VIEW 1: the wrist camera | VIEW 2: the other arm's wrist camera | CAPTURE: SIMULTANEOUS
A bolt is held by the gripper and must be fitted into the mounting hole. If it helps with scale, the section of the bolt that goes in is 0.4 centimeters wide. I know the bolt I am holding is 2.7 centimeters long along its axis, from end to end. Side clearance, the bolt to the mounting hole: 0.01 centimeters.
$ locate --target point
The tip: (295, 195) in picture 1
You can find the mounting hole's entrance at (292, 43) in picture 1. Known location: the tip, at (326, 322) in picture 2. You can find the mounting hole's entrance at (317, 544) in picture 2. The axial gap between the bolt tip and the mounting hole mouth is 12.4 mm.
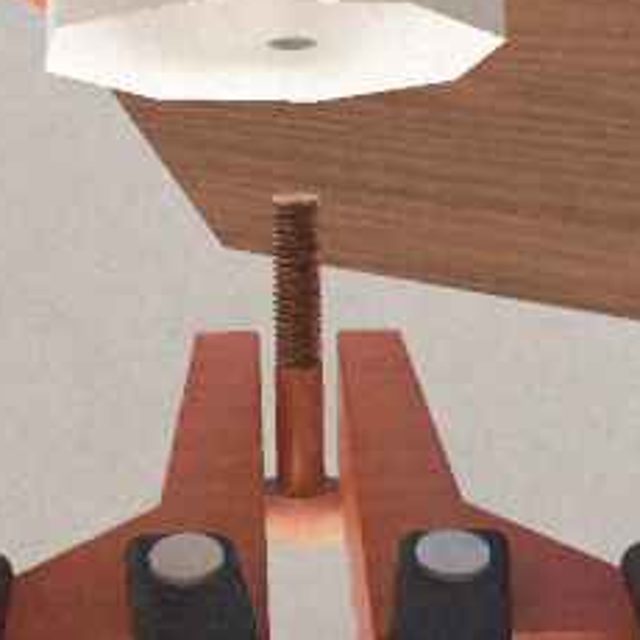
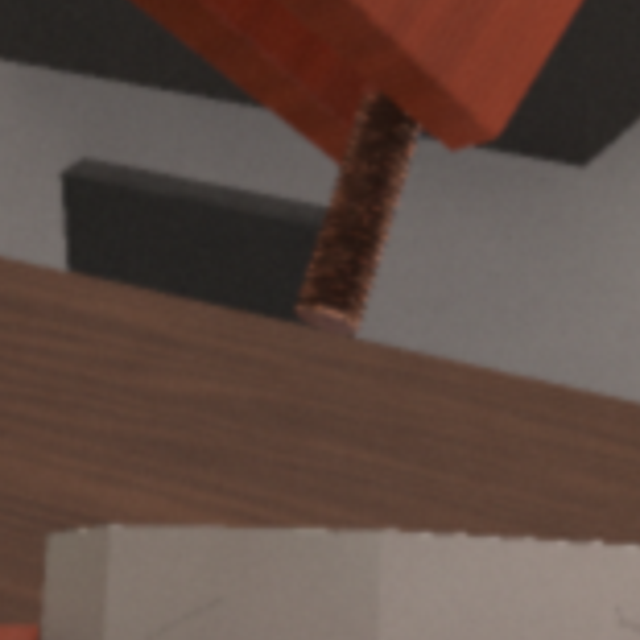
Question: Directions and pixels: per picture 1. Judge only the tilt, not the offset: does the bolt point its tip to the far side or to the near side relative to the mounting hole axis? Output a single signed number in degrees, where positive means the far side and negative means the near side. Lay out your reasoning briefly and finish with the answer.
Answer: If it were straight, the bolt would be seen about 82° from end-on
It's seen about 98° from end-on
Its rear end leans 98 - 82 = 16° to the far side, so its tip points to the near side
Answer: -16

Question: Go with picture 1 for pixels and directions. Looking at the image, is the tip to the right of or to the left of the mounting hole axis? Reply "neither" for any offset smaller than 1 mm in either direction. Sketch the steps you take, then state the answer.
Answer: Tip at (295, 195), mounting hole at (292, 43)
Gap along the axis ≈ 12.4 mm
Pushed straight in, it lands at (292, 43)
Its miss has a component of 0.0 px left
Scale that way ≈ 12.18 px/mm
Offset = 0.0 / 12.18 = 0.0 mm
Answer: neither
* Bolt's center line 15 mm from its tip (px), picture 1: (299, 385)
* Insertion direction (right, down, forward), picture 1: [-0.01, -0.95, 0.32]
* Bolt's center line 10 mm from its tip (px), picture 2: (376, 161)
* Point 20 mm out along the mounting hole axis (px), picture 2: (332, 190)
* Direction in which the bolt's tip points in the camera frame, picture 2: [-0.29, 0.90, -0.33]
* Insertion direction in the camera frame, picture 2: [-0.04, 0.97, -0.22]
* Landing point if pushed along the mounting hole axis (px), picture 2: (317, 544)
